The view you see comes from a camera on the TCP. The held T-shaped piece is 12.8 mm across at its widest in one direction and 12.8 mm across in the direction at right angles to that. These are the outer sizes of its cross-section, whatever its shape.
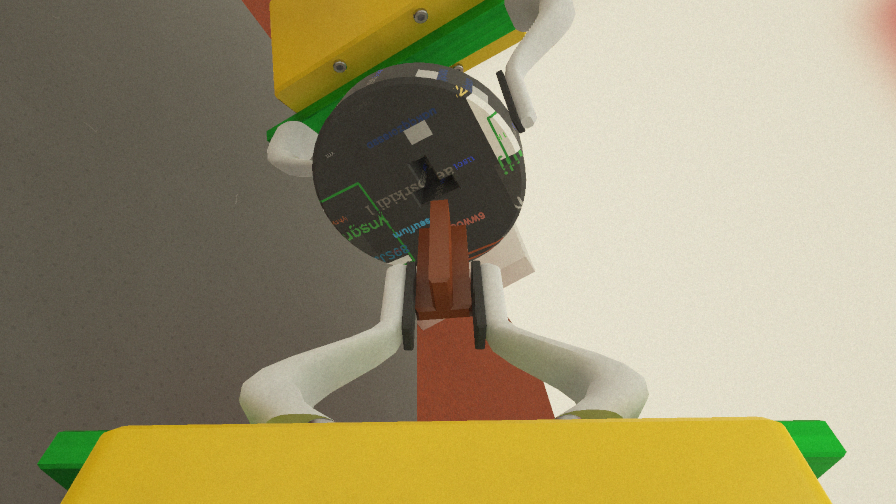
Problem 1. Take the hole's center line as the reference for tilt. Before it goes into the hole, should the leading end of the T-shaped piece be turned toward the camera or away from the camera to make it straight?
away

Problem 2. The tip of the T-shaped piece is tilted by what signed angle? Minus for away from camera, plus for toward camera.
+3°

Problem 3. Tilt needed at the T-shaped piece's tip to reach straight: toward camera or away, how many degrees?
Away, 3°

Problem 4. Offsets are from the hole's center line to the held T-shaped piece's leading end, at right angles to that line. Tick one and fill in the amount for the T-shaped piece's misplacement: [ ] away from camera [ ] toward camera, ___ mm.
Away from camera, 1.1 mm

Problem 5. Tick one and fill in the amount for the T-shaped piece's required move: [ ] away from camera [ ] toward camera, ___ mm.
Toward camera, 1.1 mm

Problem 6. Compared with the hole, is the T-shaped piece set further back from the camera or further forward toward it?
Further back

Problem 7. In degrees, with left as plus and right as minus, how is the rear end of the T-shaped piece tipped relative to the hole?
-5°

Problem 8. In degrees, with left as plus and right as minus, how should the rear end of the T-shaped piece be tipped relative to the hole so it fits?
+5°

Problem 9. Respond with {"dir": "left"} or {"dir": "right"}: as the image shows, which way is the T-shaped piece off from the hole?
{"dir": "right"}

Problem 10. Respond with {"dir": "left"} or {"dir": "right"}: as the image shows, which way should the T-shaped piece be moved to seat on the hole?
{"dir": "left"}

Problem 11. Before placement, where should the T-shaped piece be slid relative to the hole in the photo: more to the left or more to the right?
It should be slid more to the left.

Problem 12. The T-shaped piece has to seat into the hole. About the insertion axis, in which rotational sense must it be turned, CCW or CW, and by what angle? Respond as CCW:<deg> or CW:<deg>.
CCW:24

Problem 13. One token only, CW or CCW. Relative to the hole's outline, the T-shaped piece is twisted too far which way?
CW
